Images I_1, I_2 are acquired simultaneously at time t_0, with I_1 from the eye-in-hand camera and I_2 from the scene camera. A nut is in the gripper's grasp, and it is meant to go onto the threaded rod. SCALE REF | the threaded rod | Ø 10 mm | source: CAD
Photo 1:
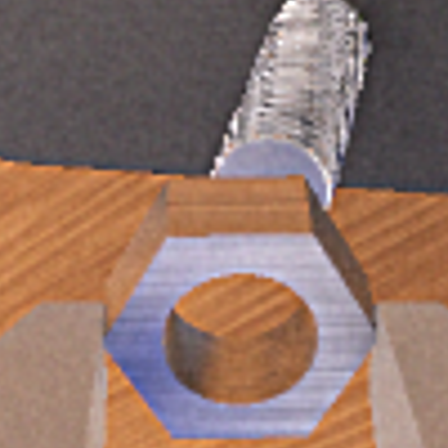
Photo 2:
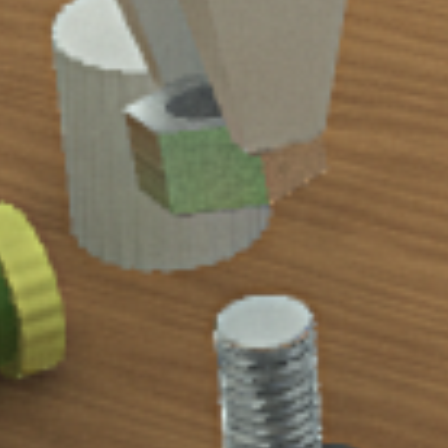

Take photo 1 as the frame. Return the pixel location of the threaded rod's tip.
[271, 190]
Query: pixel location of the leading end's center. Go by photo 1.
[236, 275]
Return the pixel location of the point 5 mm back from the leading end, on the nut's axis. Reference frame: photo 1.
[238, 313]
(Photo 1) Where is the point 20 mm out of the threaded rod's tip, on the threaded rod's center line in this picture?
[227, 326]
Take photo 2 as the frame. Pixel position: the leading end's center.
[233, 181]
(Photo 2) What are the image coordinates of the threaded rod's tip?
[264, 319]
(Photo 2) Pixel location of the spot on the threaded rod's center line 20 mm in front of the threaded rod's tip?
[251, 145]
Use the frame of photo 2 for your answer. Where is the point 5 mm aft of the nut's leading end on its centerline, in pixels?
[225, 133]
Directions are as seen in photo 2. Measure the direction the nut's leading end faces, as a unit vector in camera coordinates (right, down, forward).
[0.11, 0.93, 0.35]
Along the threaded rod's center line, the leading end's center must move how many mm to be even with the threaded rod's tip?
16.6 mm
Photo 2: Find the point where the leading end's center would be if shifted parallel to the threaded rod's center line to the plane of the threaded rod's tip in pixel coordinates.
[244, 325]
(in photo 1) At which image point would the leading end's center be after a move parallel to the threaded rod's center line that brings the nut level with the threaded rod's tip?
[272, 167]
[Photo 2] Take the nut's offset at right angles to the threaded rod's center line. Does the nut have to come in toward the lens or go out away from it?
out
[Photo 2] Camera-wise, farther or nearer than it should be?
Nearer
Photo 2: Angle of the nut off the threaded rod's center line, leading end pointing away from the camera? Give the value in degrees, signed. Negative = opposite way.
-10
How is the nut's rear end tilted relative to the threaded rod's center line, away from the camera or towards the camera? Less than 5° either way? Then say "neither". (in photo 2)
Away
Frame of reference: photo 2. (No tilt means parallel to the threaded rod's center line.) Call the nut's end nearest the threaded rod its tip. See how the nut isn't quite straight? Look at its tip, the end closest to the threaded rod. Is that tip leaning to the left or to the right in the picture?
Right
